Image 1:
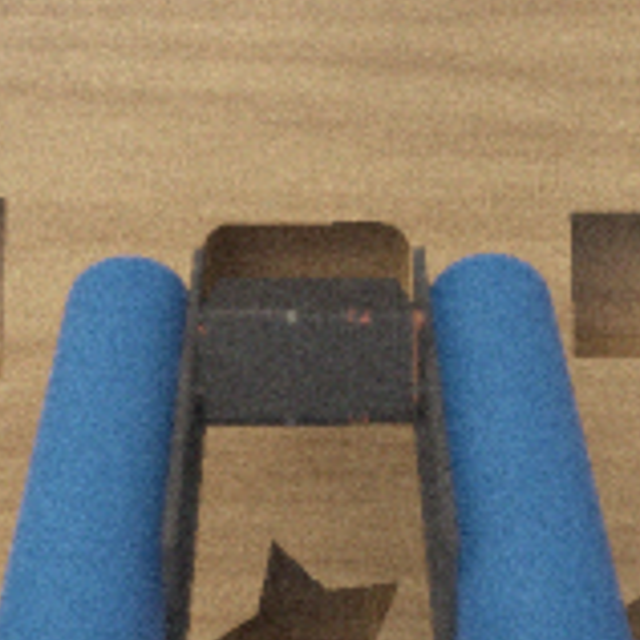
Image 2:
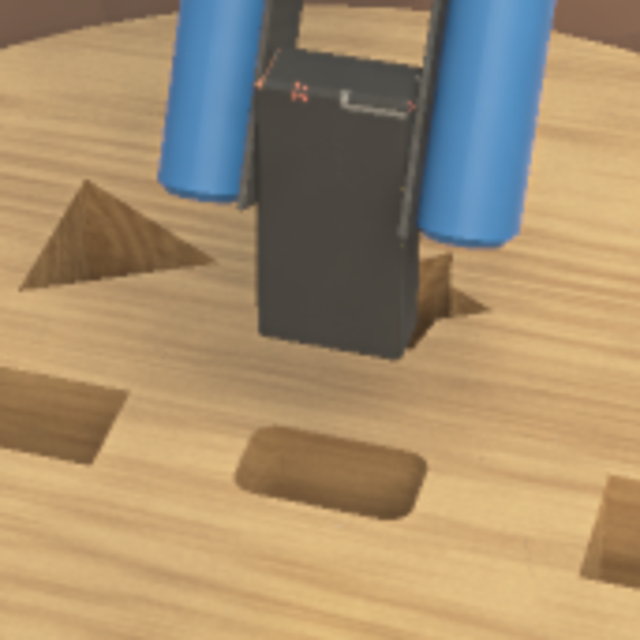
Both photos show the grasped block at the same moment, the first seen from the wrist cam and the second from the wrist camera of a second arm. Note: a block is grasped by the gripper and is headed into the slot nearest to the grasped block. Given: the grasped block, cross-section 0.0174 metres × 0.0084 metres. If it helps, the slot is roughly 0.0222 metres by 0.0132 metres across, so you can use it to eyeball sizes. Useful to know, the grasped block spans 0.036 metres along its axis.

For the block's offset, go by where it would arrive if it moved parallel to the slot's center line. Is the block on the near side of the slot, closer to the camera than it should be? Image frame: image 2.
No
